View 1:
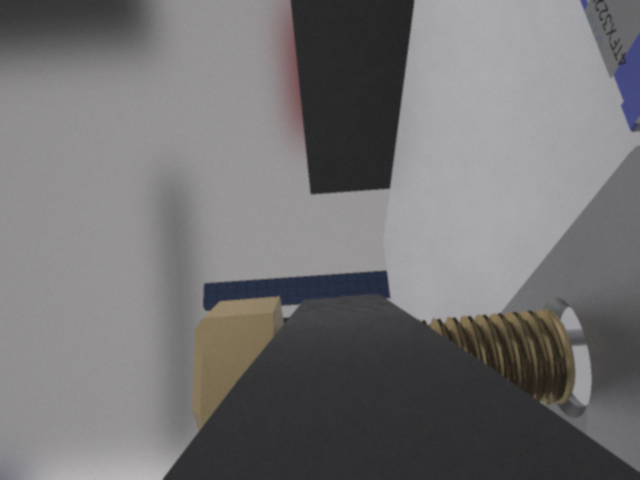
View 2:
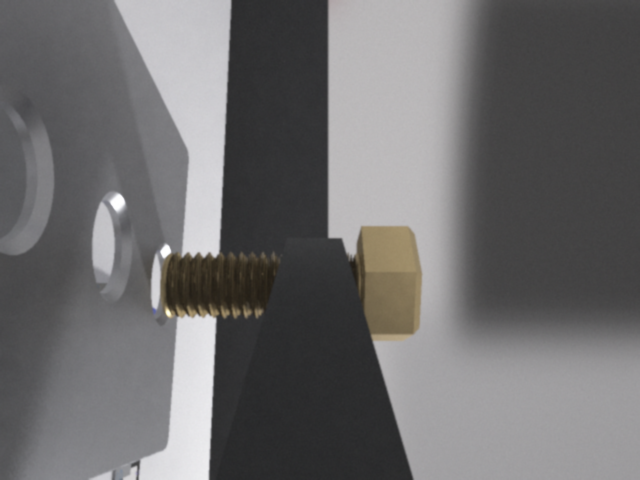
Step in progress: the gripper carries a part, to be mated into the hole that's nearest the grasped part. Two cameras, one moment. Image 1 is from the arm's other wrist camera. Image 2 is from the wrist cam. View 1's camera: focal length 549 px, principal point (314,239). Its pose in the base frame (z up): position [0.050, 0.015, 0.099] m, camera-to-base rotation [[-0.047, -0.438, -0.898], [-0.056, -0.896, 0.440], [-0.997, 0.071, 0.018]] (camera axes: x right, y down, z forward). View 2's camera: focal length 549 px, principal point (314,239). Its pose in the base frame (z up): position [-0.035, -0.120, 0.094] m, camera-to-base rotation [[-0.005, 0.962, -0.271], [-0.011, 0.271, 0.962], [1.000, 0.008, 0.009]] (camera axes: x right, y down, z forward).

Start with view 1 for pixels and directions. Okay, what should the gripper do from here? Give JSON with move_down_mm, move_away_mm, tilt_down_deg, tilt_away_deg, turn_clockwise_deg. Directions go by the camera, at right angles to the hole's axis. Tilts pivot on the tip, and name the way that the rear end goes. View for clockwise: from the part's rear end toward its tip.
{"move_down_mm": 0.3, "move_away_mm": 0.2, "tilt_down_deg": -1, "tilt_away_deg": 0, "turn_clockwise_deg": 0}
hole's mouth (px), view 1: (562,356)
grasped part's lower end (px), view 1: (555,355)
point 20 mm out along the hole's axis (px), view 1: (466,362)
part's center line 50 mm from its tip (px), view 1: (316,374)
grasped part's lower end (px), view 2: (168,285)
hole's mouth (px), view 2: (163,284)
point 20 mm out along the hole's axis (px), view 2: (230,284)
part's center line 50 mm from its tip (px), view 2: (336,285)
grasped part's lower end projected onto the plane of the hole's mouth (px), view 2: (163,285)
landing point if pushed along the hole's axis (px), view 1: (562,354)
